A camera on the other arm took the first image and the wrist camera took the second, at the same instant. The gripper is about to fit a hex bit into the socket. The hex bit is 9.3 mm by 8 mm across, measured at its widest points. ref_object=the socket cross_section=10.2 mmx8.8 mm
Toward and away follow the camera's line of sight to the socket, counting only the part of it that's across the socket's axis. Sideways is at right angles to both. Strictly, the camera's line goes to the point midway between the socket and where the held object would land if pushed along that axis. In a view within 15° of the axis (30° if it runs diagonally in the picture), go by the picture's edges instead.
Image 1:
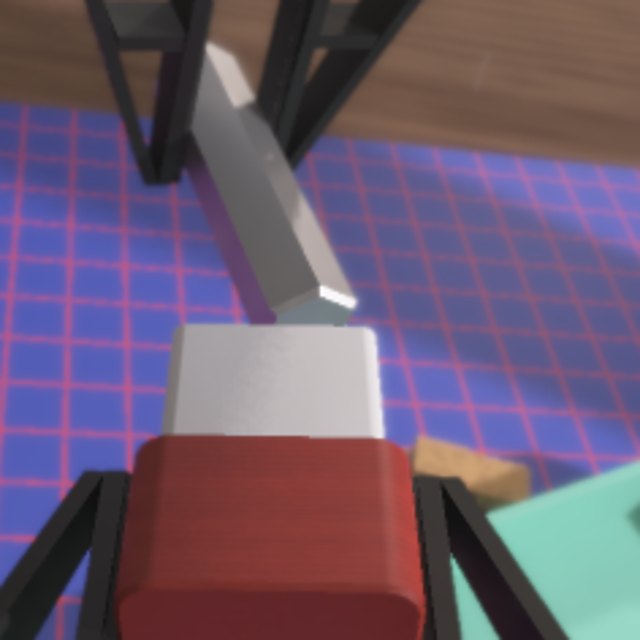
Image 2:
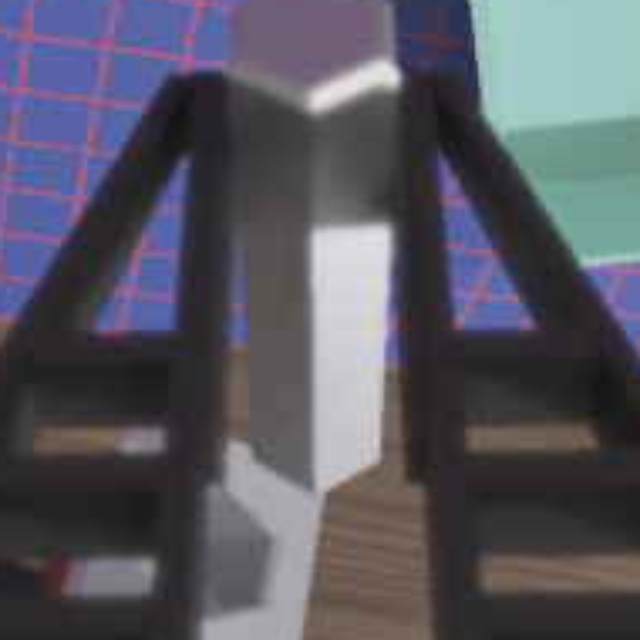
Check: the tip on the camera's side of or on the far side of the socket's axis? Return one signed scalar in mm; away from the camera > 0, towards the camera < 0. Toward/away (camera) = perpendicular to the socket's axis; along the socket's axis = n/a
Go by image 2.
+3.1
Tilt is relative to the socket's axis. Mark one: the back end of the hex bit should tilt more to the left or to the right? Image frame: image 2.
right
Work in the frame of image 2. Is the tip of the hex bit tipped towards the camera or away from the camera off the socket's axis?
Away
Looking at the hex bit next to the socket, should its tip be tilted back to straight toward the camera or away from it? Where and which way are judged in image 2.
Its tip should be tilted back toward the camera.
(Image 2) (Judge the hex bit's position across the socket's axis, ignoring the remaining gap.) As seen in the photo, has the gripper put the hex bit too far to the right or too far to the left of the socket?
It has put it too far to the right.
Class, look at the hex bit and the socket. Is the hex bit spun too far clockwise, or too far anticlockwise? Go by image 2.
anticlockwise
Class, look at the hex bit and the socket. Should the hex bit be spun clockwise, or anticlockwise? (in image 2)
clockwise
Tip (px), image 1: [309, 328]
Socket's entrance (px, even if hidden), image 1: [272, 406]
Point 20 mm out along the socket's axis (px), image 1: [275, 249]
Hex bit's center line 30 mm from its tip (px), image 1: [211, 114]
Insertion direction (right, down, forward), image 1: [-0.01, 0.64, -0.77]
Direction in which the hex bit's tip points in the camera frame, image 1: [0.31, 0.71, -0.63]
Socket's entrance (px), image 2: [208, 543]
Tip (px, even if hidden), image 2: [315, 431]
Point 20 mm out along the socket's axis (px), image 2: [308, 368]
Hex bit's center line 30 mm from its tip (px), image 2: [312, 128]
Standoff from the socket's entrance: 11.8 mm
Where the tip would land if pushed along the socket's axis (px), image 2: [256, 528]
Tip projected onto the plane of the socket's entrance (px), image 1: [311, 428]
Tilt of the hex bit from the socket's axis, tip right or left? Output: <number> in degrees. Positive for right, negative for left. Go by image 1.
+19
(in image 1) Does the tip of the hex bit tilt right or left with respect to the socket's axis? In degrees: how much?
Right, 19°
